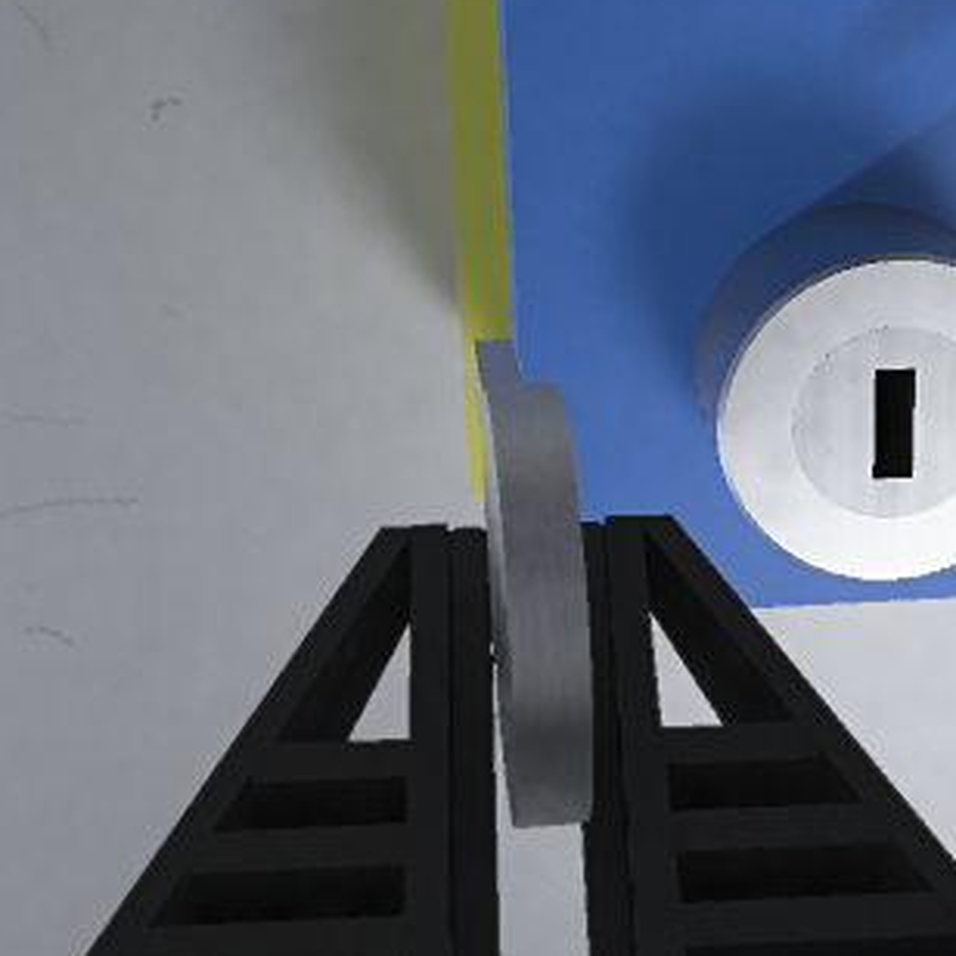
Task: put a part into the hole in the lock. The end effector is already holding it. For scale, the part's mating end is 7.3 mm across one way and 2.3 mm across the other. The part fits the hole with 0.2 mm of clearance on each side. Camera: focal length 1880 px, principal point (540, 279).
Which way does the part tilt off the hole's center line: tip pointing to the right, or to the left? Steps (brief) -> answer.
Tip at (492, 378)
30 mm back along its center line: (532, 595)
If it were straight, that would be at (505, 598)
The difference has a component of 25.9 px to the right
At about 21.03 px/mm, that's 25.9 / 21.03 = 1.2 mm
Its rear end leans asin(1.2 / 30) = 2° that way, so its tip points to the left
Answer: left
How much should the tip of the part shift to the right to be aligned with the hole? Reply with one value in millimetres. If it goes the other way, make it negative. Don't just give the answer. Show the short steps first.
Tip at (492, 378), hole at (893, 423)
Gap along the axis ≈ 1.8 mm
Pushed straight in, it lands at (491, 368)
Its miss has a component of 361.8 px to the left
Scale that way ≈ 15.64 px/mm
Offset = 361.8 / 15.64 = 23.1 mm
Answer: 23.1
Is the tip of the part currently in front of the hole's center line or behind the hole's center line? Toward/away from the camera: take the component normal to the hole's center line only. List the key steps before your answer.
Tip at (492, 378), hole at (893, 423)
Gap along the axis ≈ 1.8 mm
Pushed straight in, it lands at (491, 368)
Its miss has a component of 182.5 px toward the viewer
Scale that way ≈ 14.53 px/mm
Offset = 182.5 / 14.53 = 12.6 mm
Answer: in front
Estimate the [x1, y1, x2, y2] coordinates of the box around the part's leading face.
[472, 360, 511, 396]
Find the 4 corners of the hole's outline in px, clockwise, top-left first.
(874, 369), (915, 367), (912, 477), (872, 479)
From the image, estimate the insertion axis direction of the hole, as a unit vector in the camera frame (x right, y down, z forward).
[-0.04, -0.30, 0.95]
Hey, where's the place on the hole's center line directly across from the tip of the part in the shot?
(900, 434)
